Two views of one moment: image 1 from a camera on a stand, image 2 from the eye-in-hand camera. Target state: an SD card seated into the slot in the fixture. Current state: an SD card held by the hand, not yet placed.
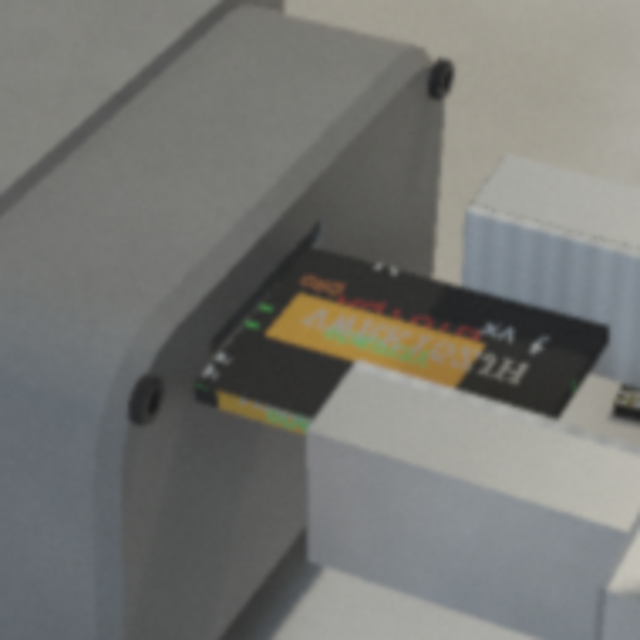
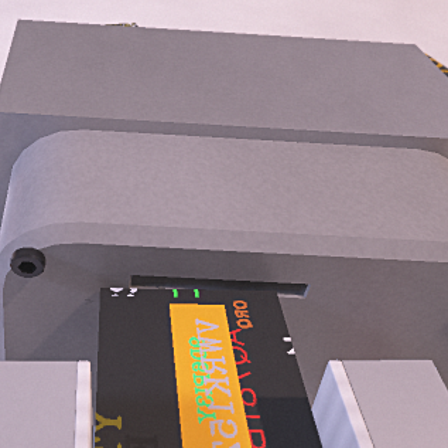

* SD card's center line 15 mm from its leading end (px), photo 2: (200, 396)
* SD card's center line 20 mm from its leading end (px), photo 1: (441, 374)
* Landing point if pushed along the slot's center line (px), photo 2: (186, 290)
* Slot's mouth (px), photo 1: (268, 288)
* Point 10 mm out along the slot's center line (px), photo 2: (233, 352)

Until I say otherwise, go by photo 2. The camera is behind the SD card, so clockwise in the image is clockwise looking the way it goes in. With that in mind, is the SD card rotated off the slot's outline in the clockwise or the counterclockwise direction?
It's rotated off in the counterclockwise direction.
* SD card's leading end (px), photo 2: (187, 293)
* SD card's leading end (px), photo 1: (253, 321)
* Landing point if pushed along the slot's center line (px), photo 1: (248, 319)
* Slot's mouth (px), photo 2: (219, 286)

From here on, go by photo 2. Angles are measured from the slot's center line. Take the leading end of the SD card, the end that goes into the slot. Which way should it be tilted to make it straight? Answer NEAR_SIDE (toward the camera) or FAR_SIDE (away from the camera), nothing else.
NEAR_SIDE
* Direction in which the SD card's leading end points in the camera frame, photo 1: [-0.86, -0.23, 0.46]
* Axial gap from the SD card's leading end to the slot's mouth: 0.5 mm
